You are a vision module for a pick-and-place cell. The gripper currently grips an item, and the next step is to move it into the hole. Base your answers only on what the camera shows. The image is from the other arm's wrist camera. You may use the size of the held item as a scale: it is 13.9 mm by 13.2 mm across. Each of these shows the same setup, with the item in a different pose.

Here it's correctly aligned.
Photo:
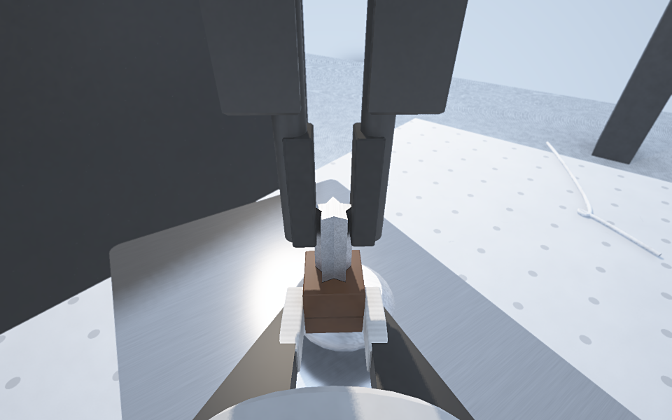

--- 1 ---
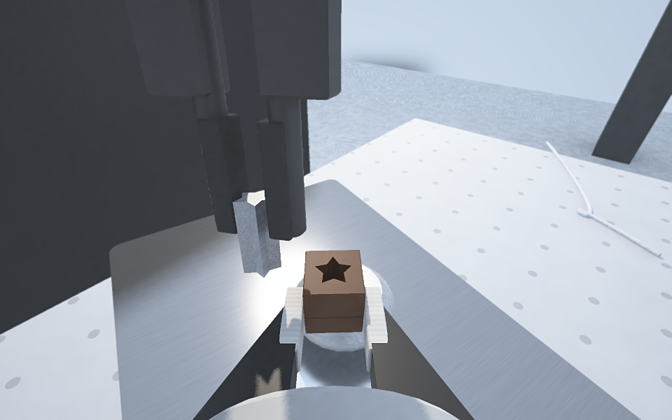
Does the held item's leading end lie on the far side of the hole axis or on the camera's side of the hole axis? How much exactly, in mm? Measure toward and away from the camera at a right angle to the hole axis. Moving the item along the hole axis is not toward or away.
4.9 mm to the far side
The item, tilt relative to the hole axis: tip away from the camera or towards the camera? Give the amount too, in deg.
10° towards
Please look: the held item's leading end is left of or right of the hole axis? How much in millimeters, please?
26.4 mm left
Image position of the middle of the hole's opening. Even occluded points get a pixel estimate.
(333, 270)

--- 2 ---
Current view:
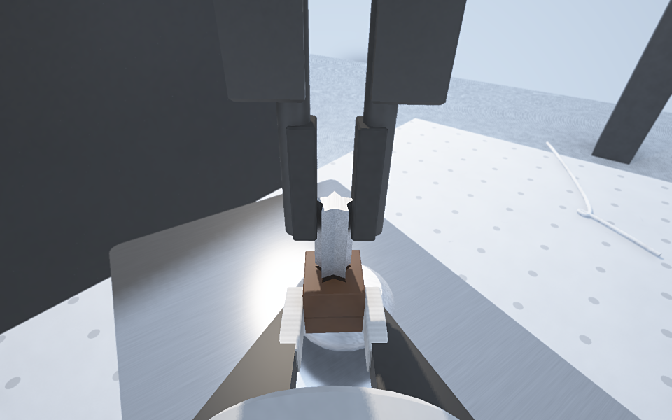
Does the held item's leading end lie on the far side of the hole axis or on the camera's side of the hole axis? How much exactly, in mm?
0.0 mm
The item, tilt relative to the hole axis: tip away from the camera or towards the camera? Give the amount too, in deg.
3° towards
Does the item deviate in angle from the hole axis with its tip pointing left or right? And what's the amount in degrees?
1° left
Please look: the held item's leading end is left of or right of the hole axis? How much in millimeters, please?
0.1 mm left
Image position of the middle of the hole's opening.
(333, 270)

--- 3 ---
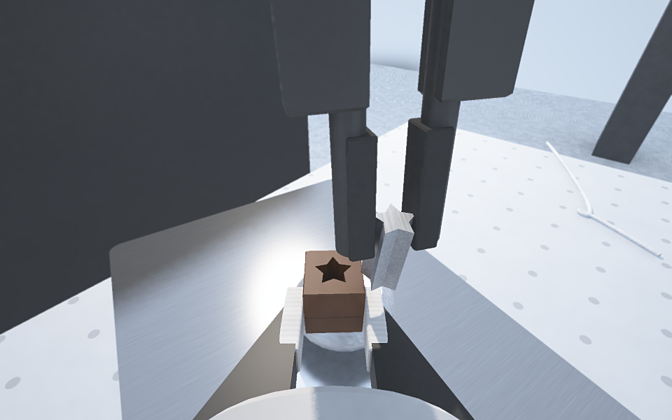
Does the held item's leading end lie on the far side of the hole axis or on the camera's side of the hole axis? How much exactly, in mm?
4.1 mm to the camera's side
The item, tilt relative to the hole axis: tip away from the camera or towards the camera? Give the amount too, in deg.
6° away
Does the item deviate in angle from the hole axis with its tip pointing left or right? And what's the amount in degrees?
4° left
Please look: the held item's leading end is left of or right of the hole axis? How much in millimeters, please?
17.4 mm right
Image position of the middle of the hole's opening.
(333, 270)

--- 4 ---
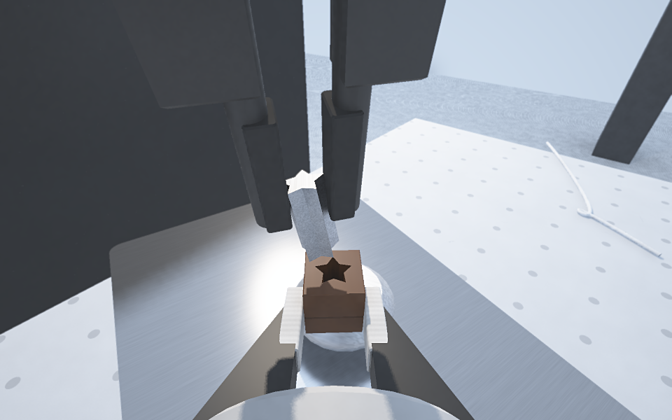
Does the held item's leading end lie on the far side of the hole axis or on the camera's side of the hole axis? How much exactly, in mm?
0.4 mm to the far side
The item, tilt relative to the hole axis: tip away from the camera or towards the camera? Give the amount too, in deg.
0°
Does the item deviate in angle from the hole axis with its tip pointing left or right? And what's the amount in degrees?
11° right
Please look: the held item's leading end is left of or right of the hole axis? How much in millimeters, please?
4.6 mm left
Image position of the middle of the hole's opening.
(333, 270)

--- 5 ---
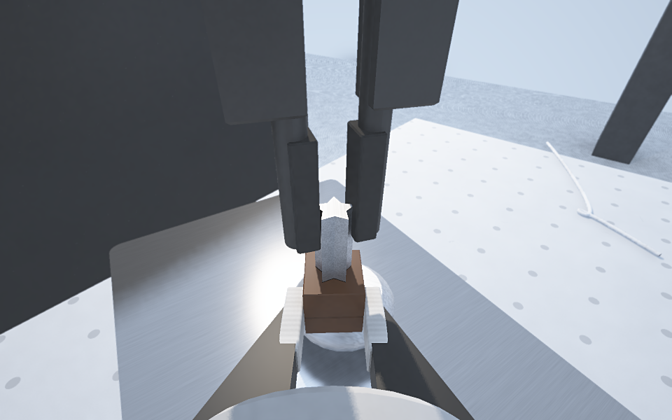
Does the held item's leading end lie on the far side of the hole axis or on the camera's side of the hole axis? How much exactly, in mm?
0.0 mm
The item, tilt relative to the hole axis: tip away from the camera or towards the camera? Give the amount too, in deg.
0°
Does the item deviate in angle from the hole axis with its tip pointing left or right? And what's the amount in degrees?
0°
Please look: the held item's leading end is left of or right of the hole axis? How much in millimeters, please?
0.0 mm
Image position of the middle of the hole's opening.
(333, 270)

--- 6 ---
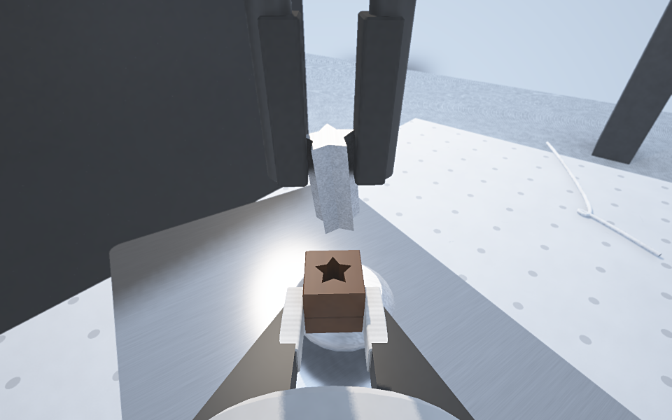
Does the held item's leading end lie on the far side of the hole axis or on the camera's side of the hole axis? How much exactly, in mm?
5.7 mm to the camera's side
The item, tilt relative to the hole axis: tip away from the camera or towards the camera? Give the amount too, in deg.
5° away
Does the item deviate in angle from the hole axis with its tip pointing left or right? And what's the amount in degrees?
6° right
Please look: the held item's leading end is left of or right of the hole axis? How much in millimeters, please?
1.6 mm right
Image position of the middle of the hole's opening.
(333, 270)
